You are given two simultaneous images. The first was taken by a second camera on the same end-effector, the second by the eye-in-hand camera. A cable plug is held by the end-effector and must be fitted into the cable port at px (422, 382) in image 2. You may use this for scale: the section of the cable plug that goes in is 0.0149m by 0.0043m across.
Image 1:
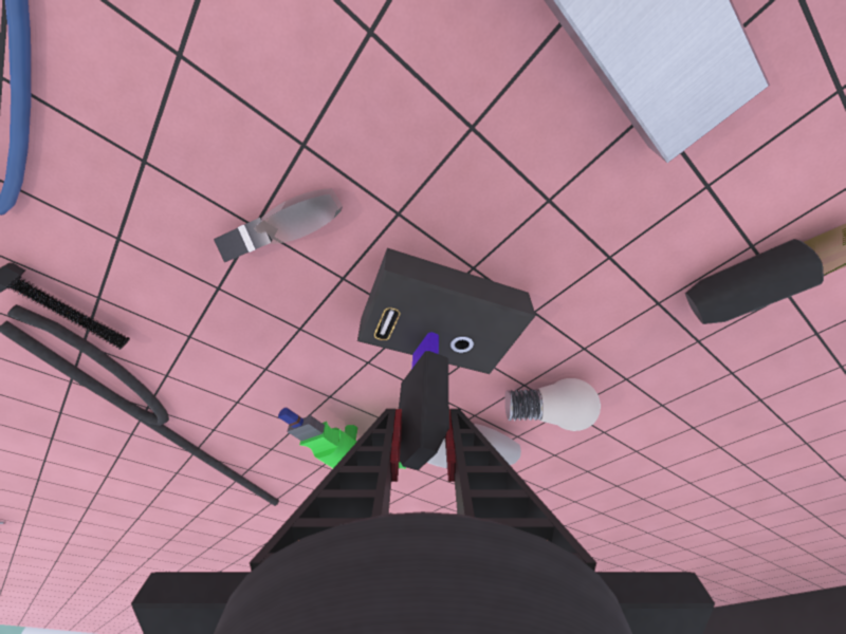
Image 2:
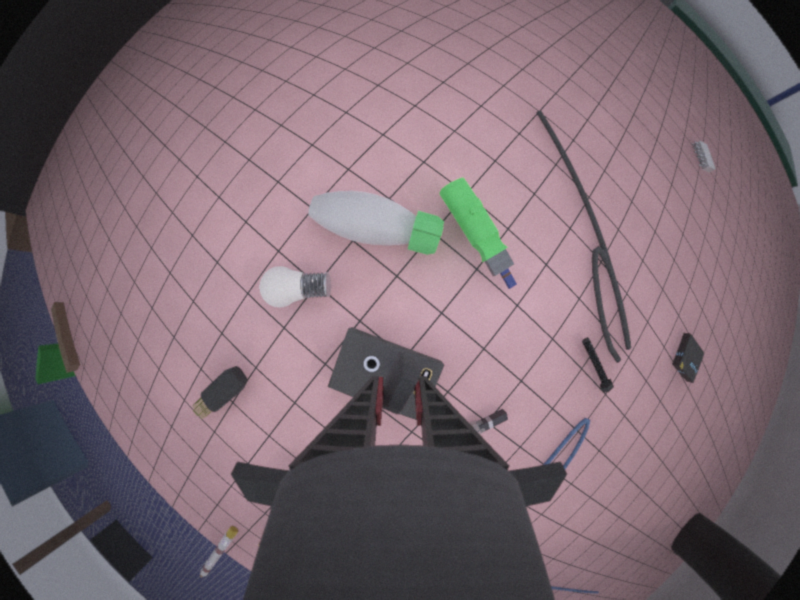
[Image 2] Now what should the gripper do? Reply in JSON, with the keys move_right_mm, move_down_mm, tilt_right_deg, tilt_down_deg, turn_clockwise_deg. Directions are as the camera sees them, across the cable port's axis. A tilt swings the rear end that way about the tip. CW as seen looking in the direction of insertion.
{"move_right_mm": 13.6, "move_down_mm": 8.6, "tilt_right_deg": -3, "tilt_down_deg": -1, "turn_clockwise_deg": -6}

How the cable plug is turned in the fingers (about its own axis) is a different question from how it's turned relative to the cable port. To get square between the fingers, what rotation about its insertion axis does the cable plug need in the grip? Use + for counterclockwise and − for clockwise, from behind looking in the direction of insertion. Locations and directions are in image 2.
27°

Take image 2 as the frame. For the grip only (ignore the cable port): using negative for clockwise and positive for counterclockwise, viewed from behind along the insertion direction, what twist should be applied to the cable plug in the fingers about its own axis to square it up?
27°
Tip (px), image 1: x=425, y=345
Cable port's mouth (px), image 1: x=386, y=324
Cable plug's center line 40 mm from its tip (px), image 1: x=419, y=446
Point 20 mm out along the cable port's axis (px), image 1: x=382, y=369
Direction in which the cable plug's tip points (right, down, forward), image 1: [0.04, -0.67, 0.74]
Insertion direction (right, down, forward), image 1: [0.00, -0.68, 0.73]
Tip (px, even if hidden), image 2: x=397, y=368
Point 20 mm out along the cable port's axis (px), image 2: x=426, y=393
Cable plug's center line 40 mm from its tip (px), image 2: x=401, y=391
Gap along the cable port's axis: 2.1 mm
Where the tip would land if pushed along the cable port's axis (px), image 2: x=397, y=367
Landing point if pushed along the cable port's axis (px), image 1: x=425, y=341
